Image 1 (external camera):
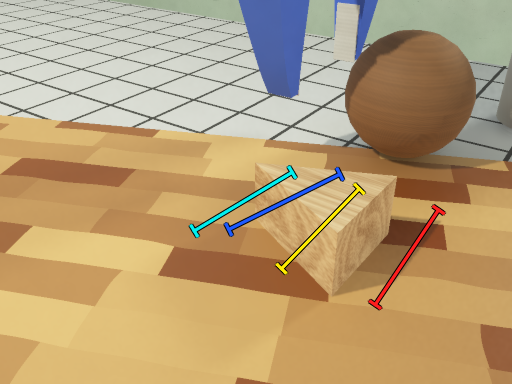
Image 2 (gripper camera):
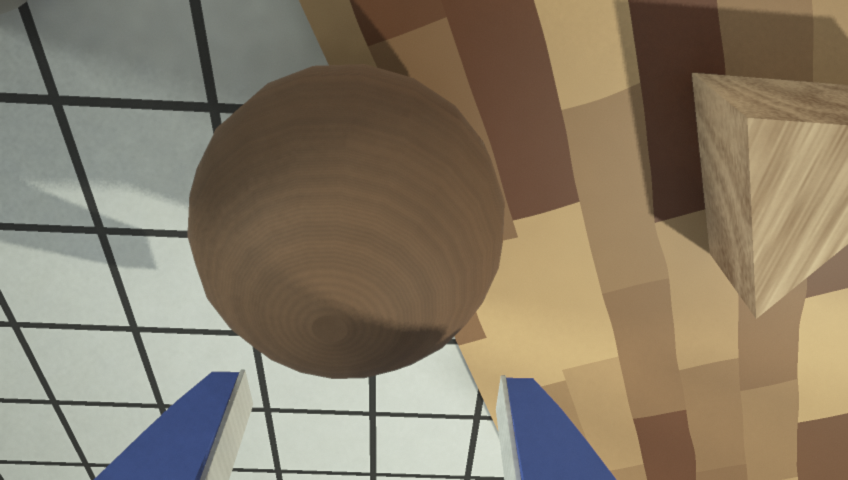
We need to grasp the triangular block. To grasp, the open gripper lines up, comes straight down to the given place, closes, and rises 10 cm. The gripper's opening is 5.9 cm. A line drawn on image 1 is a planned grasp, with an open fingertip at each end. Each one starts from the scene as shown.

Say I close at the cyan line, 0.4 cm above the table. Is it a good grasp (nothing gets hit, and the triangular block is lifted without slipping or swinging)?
No.

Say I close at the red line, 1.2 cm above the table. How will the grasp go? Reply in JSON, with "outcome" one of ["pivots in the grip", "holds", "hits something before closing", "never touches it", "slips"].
{"outcome": "never touches it"}
